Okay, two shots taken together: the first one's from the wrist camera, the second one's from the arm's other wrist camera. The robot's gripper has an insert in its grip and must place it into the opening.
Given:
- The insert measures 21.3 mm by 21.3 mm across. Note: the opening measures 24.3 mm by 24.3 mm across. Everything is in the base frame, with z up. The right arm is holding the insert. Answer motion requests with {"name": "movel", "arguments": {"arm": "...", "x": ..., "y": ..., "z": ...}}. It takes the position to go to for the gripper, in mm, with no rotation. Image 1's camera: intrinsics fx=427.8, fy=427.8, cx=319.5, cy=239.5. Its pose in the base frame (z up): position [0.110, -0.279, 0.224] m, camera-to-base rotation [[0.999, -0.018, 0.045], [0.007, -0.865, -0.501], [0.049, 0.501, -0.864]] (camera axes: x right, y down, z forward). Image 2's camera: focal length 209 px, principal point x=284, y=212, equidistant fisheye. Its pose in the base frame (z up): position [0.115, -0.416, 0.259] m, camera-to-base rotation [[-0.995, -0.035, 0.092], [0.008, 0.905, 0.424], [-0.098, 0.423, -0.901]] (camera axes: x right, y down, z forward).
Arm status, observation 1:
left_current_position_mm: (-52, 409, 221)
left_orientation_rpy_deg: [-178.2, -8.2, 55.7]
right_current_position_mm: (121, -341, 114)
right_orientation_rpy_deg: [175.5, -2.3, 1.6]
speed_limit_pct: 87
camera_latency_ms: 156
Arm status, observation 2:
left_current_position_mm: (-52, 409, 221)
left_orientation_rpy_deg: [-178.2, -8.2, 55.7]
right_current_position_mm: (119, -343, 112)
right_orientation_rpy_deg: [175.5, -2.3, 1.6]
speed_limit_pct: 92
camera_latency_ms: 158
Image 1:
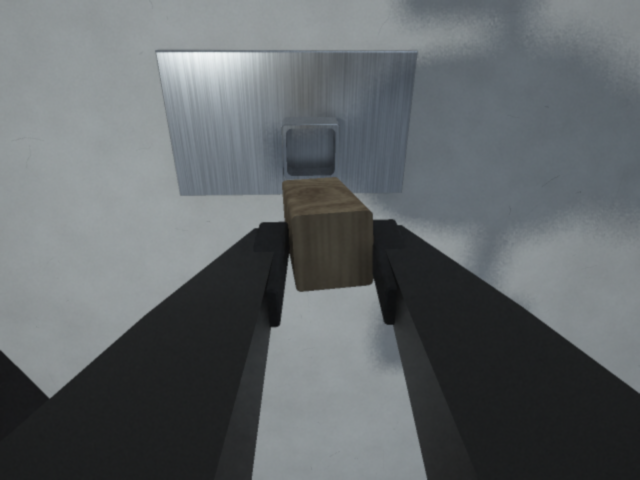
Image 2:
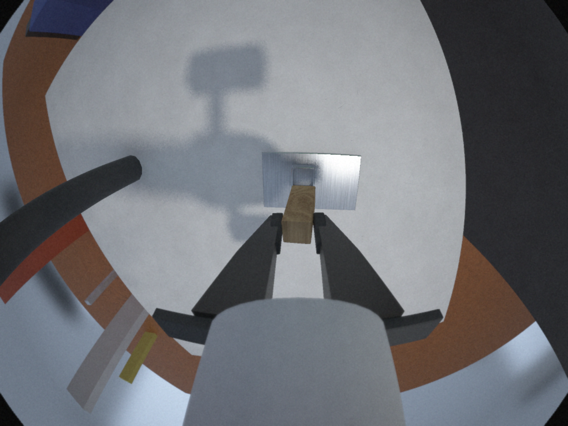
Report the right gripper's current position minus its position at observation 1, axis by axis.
(-2, -2, -2)

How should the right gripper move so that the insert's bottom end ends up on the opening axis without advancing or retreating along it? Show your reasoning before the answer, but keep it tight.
Now at (119, -343, 112)
Move by (1, 1, 0)
x: 119 + 1 = 120
y: -343 + 1 = -342
z: 112 + 0 = 112
Final answer: {"name": "movel", "arguments": {"arm": "right", "x": 120, "y": -342, "z": 112}}
